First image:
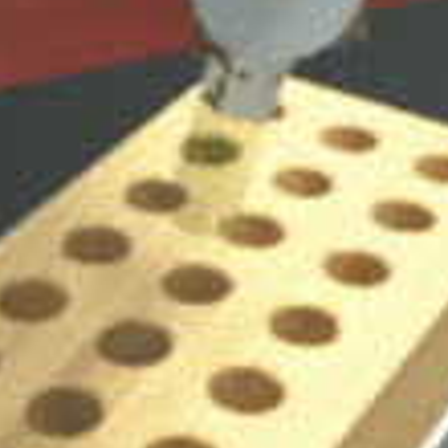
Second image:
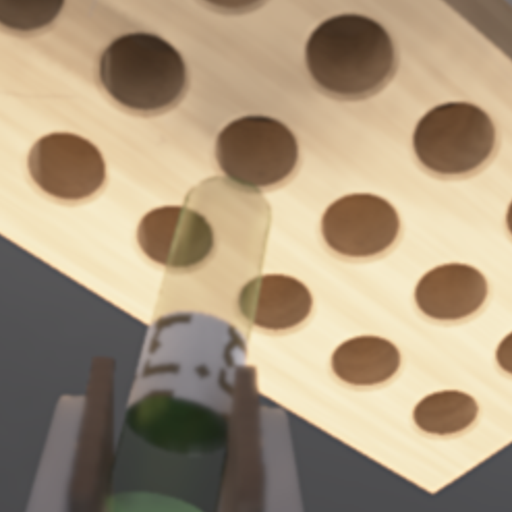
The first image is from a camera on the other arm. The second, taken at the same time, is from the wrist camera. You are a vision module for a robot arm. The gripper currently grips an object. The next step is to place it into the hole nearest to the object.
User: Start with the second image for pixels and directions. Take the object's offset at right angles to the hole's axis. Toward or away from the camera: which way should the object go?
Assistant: Away from the camera
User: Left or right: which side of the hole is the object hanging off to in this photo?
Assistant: left
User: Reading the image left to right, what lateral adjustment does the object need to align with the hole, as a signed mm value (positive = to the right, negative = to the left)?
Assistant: +2.7 mm
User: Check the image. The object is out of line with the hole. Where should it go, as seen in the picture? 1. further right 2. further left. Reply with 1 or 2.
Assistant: 1
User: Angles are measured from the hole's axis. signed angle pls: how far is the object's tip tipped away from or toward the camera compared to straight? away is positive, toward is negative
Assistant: -10°
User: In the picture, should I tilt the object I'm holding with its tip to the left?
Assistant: Yes
